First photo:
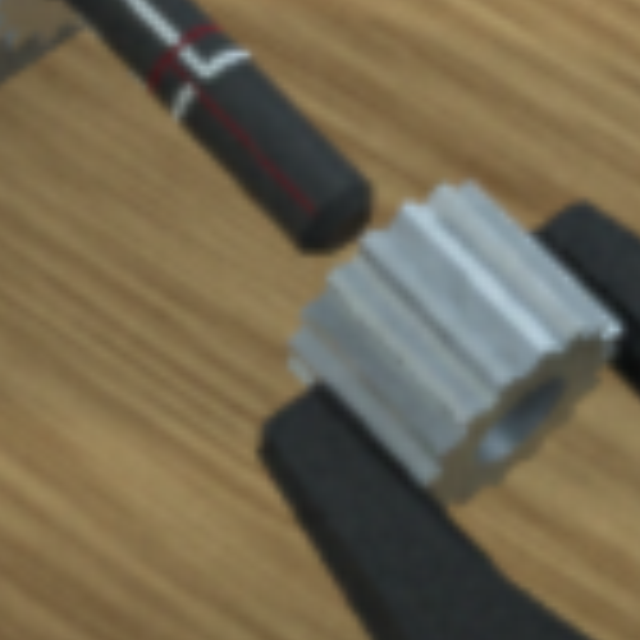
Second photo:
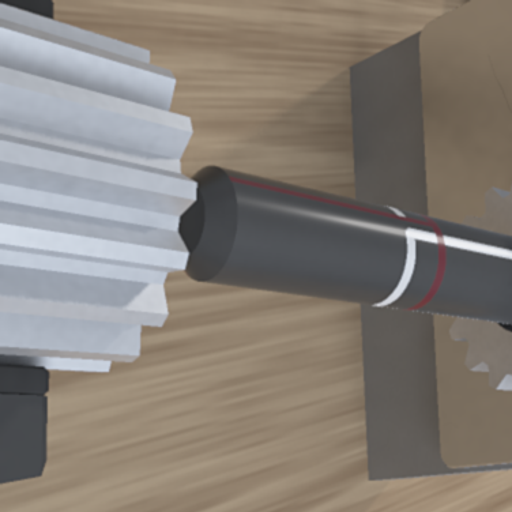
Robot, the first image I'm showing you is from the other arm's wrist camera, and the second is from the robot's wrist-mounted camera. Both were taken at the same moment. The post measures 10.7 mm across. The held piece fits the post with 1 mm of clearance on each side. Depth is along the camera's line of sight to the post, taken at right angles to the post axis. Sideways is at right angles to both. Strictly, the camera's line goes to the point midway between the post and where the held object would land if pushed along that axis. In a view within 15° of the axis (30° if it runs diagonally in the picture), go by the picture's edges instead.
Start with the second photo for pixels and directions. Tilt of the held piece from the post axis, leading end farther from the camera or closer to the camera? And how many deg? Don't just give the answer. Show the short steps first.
If it were straight, the held piece would be seen about 65° from end-on
It's seen about 65° from end-on
Its rear end leans 65 - 65 = 0°
So: 0°

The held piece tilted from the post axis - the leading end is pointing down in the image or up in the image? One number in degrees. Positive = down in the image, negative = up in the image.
0

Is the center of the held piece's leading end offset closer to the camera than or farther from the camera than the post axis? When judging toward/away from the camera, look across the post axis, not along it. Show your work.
The second photo: leading end at (110, 211), post at (185, 220)
The first photo: leading end at (386, 278), post at (349, 231)
Let g be the gap along the axis, d the offset away from the second photo's camera, and s the offset downward in the second photo
s ≈ 0.4 mm
In the second photo it looks 6.1 mm out along the axis: 0.88 g + 0.48 d = 6.1
In the first photo it looks -0.6 mm across the axis (right is positive): -0.64 d + 0.77 s = -0.6
Solving: g = 6.2 mm, d = 1.4 mm
So: Farther

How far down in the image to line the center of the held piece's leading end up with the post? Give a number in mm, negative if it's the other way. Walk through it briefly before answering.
Leading end at (110, 211), post at (185, 220)
Gap along the axis ≈ 6.2 mm
Pushed straight on, it lands at (177, 223)
Its miss has a component of 4.5 px down in the image
Scale that way ≈ 11.06 px/mm
Offset = 4.5 / 11.06 = 0.4 mm
So: -0.4
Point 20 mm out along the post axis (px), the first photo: (473, 361)
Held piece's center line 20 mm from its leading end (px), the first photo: (511, 409)
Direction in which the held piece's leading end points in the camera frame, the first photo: [-0.62, -0.66, 0.42]
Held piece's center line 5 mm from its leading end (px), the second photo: (50, 200)
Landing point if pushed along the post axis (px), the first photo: (348, 238)
